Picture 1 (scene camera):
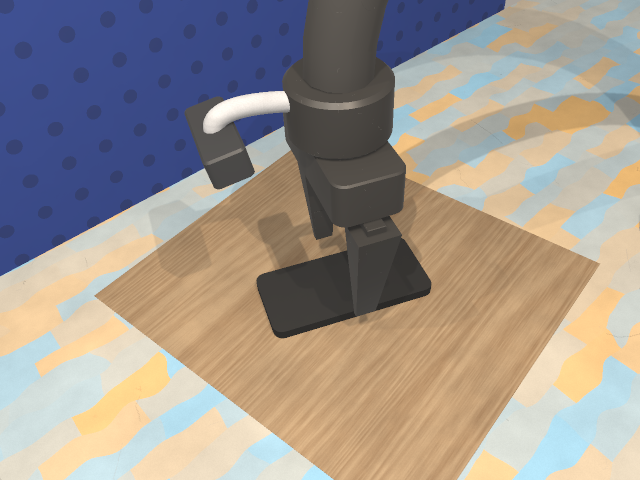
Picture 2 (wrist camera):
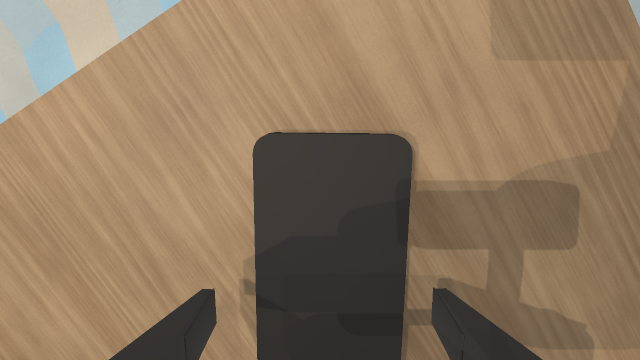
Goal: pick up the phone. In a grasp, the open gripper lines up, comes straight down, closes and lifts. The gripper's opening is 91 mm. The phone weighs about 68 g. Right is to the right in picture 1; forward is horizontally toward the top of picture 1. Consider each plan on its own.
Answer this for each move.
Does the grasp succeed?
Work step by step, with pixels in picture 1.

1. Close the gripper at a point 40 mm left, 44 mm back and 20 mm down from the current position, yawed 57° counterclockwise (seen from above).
Open fingertips: [244, 320] and [350, 337]
Their height above the table: 5 mm
Way in: clear.
The fingers overlap it by 4 mm from their tips.
They meet a corner or a slope.
That's too steep for friction to hold.
Answer: No.

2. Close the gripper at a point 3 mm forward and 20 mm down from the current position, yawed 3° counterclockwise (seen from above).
Open fingertips: [323, 251] and [365, 321]
Their height above the table: 4 mm
Way in: clear.
The fingers overlap it by 5 mm from their tips.
Width at the pads: 69 mm
Once gripped, the pads press on it head-on.
Weight: about 68 g
Center of mass: [343, 284], 0 mm horizontally from the middle of where it's gripped
The pads can hold that.
Answer: Yes.
